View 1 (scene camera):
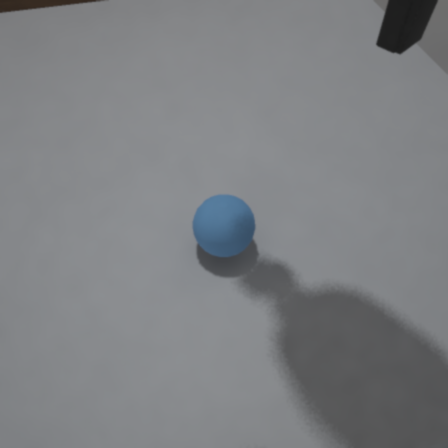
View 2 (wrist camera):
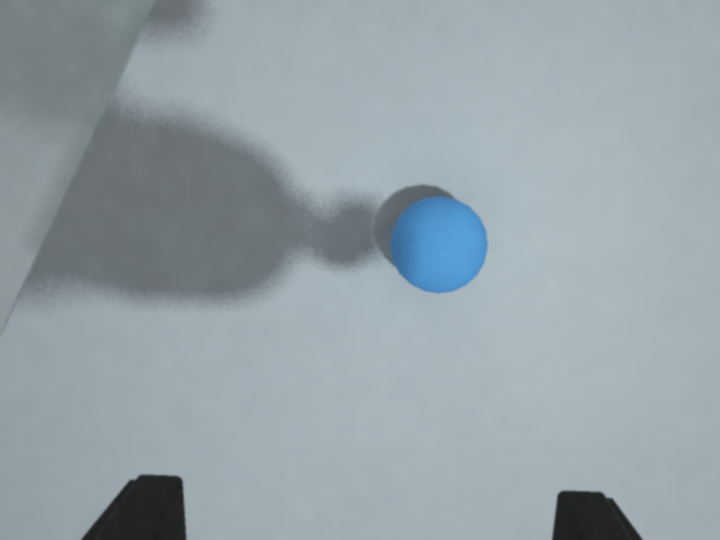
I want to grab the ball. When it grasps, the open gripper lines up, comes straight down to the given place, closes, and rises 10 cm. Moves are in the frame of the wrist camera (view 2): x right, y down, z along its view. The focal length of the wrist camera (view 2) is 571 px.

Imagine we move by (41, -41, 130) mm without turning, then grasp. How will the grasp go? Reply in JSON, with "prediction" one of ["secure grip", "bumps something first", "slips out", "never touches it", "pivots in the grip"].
{"prediction": "slips out"}
